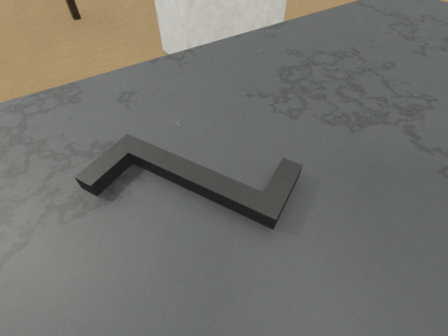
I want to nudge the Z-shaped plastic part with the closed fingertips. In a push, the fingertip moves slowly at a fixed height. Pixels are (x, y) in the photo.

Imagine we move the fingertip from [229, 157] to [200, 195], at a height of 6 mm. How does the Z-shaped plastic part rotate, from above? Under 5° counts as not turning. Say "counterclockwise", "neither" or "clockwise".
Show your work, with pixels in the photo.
In the photo, it goes mostly down.
The center of mass is at [192, 176].
The push's line passes right of the center of mass.
Pushing down, right of the center of mass, turns it clockwise.
Answer: clockwise
